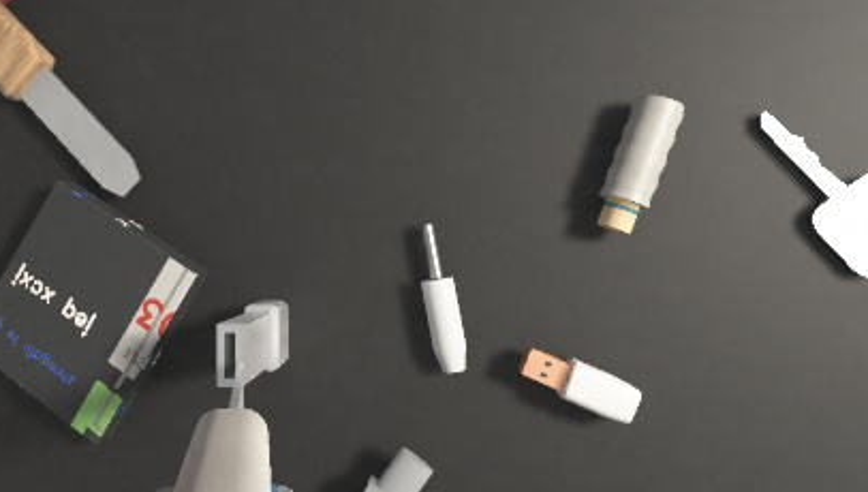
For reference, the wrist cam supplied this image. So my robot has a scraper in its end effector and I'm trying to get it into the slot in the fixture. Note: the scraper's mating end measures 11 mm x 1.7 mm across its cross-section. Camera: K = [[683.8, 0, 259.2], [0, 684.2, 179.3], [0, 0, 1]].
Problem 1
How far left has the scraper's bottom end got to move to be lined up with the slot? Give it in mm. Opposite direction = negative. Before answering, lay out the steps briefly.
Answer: Tip at (241, 383), slot at (229, 355)
Gap along the axis ≈ 1.0 mm
Pushed straight in, it lands at (242, 382)
Its miss has a component of 12.5 px right
Scale that way ≈ 3.65 px/mm
Offset = 12.5 / 3.65 = 3.4 mm
=> 3.4
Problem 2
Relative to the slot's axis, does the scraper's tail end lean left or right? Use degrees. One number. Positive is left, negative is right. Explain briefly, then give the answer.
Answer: Tip at (241, 383)
50 mm back along its center line: (234, 434)
If it were straight, that would be at (172, 434)
The difference has a component of 59.1 px right
At about 5.02 px/mm, that's 59.1 / 5.02 = 11.8 mm
Its tail end leans asin(11.8 / 50) = 14° that way, so its tip points left
=> -14
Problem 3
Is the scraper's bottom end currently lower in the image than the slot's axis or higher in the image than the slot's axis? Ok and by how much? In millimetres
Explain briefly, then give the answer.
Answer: Tip at (241, 383), slot at (229, 355)
Gap along the axis ≈ 1.0 mm
Pushed straight in, it lands at (242, 382)
Its miss has a component of 26.3 px down in the image
Scale that way ≈ 3.87 px/mm
Offset = 26.3 / 3.87 = 6.8 mm
=> Lower, 6.8 mm
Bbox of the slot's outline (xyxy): [224, 332, 234, 379]
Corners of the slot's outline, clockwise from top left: (224, 332), (234, 332), (234, 379), (224, 378)
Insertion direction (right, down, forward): [0.24, 0.09, 0.97]
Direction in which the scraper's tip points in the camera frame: [0.00, 0.10, 0.99]
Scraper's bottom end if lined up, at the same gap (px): (228, 356)
